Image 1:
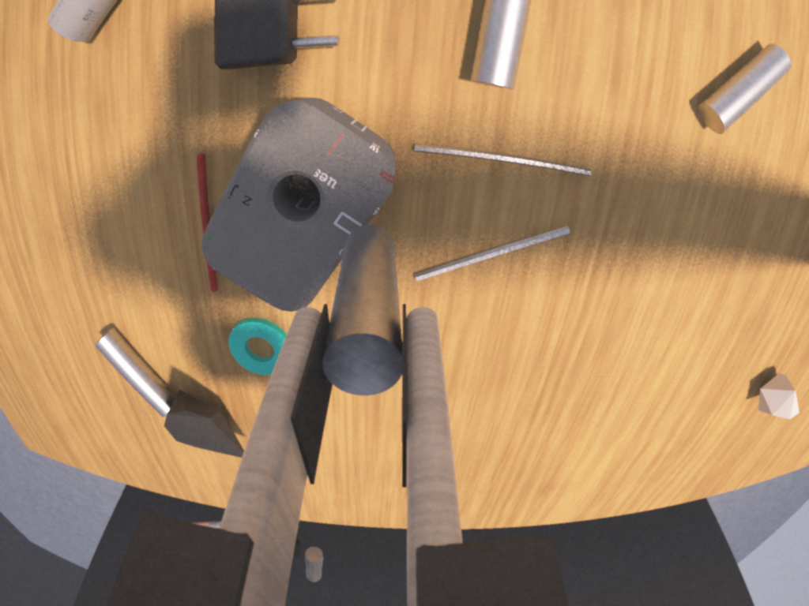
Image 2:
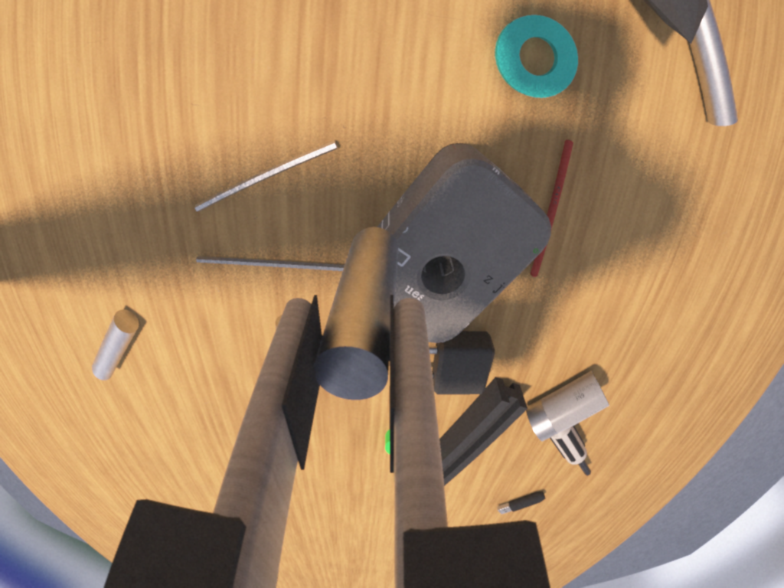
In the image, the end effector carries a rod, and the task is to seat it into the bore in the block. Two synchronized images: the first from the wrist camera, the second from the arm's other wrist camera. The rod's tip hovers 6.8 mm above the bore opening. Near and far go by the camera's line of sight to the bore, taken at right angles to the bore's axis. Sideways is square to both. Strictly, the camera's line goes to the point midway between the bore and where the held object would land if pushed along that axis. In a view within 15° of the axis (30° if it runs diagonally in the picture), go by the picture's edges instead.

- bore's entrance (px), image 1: [295, 199]
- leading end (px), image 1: [370, 247]
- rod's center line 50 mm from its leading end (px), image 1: [364, 329]
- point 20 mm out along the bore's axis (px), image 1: [279, 218]
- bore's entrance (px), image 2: [443, 277]
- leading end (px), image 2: [374, 248]
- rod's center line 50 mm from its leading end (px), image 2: [357, 337]
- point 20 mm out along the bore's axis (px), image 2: [450, 306]
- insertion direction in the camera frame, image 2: [0.00, -0.54, 0.84]
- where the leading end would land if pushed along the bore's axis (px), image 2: [375, 240]
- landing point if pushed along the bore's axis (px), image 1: [371, 240]

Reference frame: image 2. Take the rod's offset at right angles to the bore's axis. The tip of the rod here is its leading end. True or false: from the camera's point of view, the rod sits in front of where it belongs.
True

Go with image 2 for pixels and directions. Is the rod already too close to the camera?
Yes

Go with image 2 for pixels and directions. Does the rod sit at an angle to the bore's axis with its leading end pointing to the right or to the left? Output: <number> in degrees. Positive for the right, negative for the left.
+2.9

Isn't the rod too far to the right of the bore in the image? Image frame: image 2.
No

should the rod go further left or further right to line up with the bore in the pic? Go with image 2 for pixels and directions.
further right
